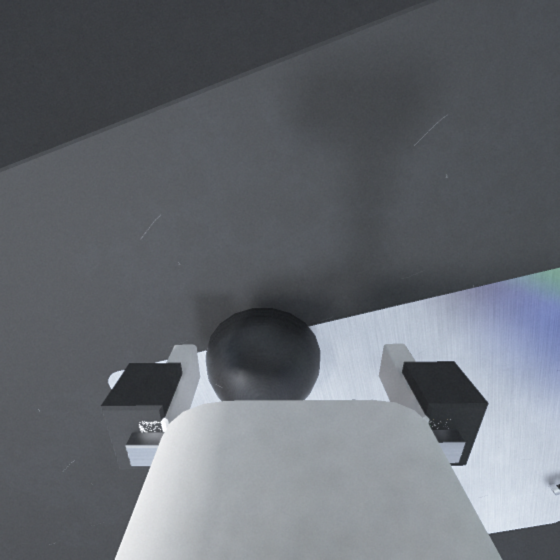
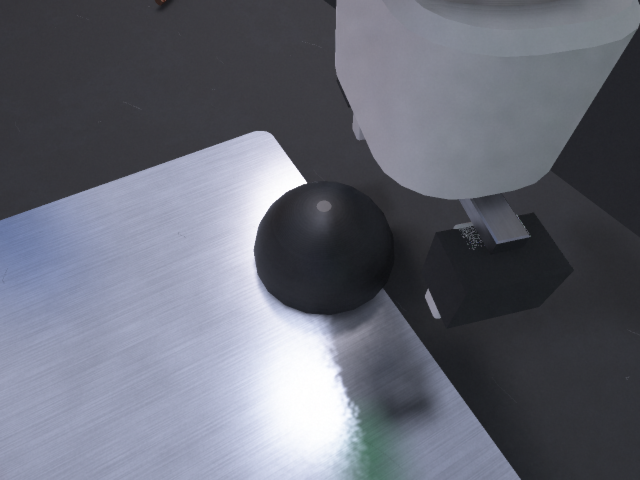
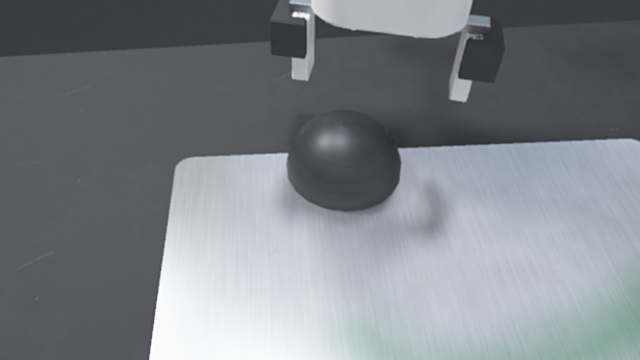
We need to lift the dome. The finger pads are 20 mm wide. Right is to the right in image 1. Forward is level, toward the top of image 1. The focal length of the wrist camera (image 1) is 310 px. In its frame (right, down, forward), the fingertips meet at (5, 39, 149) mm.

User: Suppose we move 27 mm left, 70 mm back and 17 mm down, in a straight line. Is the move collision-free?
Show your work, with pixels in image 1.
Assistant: Path of the gripper's tip: (290, 360) to (243, 435)
Height above the table: 47 mm to 30 mm
Nothing is in the way.
Answer: Yes

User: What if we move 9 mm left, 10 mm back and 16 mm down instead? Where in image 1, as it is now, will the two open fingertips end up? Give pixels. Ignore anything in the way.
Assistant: (191, 358) and (352, 357)

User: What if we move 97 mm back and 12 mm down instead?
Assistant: (219, 471) and (354, 469)

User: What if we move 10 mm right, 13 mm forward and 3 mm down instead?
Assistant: (218, 333) and (403, 332)

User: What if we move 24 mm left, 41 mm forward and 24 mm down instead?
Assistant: (152, 263) and (328, 262)

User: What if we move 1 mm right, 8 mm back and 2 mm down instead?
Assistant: (203, 372) and (378, 371)

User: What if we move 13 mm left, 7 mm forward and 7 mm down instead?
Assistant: (173, 339) and (351, 338)

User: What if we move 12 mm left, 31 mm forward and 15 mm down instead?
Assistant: (175, 289) and (354, 288)

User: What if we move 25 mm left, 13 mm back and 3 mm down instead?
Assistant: (152, 378) and (325, 377)
